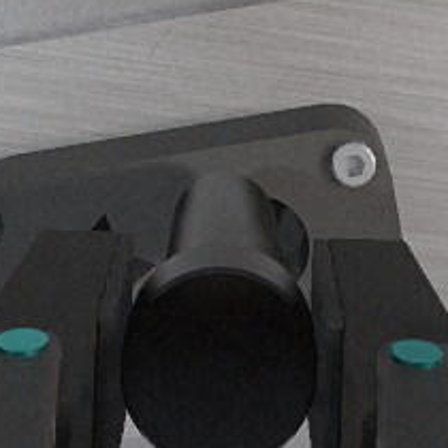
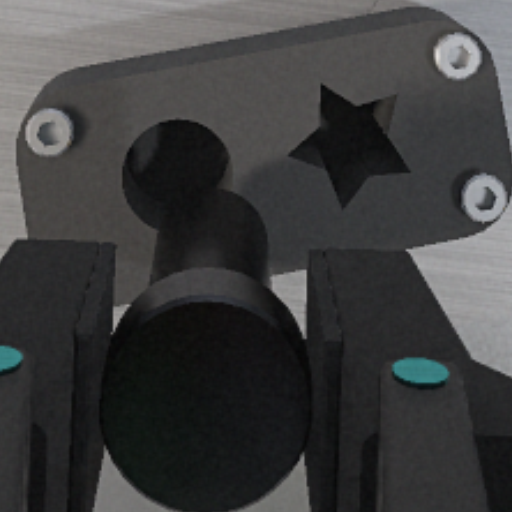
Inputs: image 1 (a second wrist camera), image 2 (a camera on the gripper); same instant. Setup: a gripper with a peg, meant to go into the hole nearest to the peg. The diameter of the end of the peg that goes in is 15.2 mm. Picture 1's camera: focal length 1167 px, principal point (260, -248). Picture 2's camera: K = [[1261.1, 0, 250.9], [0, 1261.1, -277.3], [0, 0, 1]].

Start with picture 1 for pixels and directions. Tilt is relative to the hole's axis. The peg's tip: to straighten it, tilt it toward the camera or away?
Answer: Toward, by 2°.

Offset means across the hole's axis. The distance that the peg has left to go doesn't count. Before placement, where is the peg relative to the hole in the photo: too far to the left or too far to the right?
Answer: It's too far to the left.

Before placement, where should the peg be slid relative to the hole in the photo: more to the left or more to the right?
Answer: It should be slid more to the right.

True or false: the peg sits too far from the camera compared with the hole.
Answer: False

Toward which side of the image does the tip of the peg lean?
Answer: Left

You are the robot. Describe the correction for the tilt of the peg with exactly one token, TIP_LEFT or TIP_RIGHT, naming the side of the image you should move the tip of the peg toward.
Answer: TIP_RIGHT

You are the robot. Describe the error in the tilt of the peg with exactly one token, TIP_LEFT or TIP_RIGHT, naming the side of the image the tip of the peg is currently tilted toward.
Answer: TIP_LEFT
